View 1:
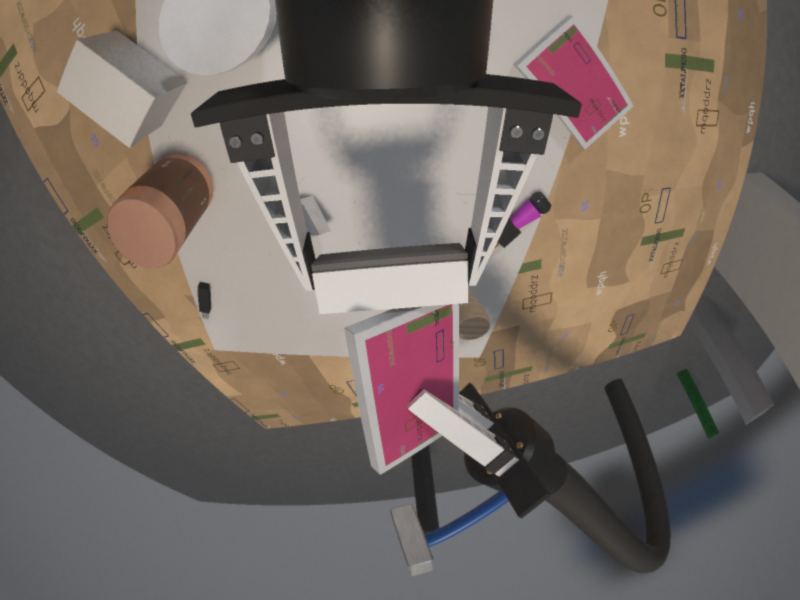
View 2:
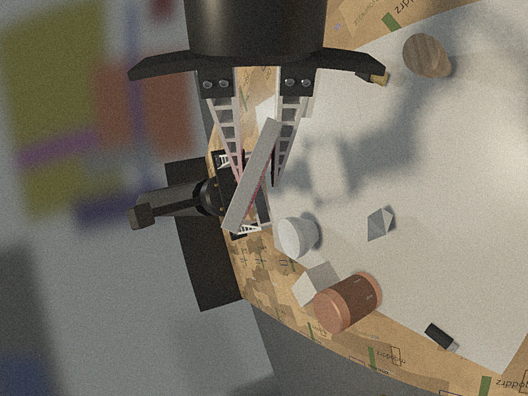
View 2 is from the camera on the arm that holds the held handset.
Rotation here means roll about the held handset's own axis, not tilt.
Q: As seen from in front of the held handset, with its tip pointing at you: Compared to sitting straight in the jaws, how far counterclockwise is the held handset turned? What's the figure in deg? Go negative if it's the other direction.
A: 24
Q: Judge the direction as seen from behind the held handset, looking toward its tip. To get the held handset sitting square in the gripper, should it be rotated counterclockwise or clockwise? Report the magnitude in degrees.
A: 24° counterclockwise
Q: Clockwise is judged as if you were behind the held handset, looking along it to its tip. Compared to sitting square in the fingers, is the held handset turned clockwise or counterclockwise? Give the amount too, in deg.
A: 24° clockwise
